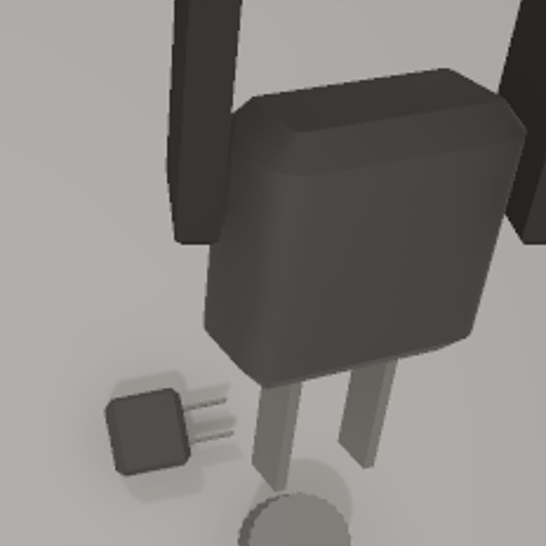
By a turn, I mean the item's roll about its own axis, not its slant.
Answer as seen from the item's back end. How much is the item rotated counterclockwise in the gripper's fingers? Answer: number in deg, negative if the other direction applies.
21.2
